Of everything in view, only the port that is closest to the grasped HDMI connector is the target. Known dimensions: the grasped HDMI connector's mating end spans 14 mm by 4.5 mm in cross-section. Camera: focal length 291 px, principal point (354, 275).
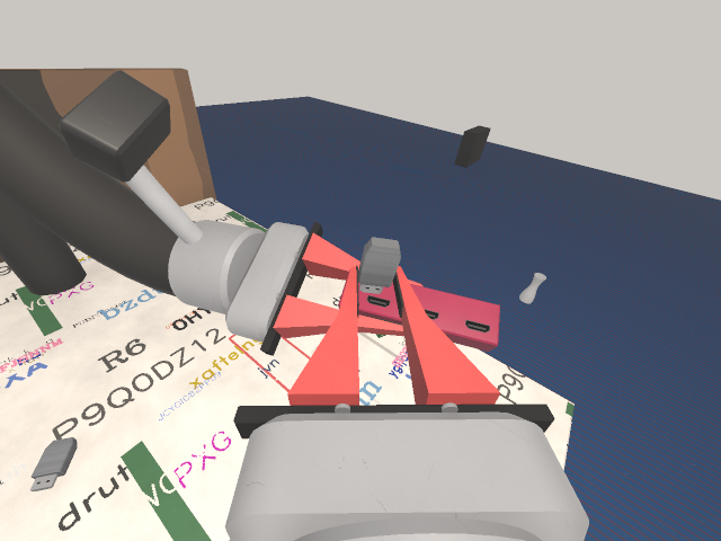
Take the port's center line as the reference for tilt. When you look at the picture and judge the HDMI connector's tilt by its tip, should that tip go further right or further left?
The tip should go further right.

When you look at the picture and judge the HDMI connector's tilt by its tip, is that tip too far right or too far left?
The tip is too far left.

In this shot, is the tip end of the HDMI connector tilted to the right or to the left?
It's tilted to the left.

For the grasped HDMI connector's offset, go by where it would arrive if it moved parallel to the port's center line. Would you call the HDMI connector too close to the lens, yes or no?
No

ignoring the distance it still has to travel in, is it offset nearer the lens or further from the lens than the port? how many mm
further from the lens, 1.3 mm

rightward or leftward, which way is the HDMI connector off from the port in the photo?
leftward

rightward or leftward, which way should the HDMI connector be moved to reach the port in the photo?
rightward

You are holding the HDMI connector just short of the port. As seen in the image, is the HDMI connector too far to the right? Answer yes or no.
No

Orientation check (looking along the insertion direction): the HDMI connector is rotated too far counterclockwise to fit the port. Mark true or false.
True

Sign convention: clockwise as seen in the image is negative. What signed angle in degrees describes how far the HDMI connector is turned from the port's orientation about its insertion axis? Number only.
15.6

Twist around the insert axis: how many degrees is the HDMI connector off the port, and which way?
15.6°, counterclockwise

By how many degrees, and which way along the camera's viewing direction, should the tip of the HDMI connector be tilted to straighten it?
21.6° away from the camera

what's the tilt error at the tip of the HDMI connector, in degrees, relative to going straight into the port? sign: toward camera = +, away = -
+21.6°
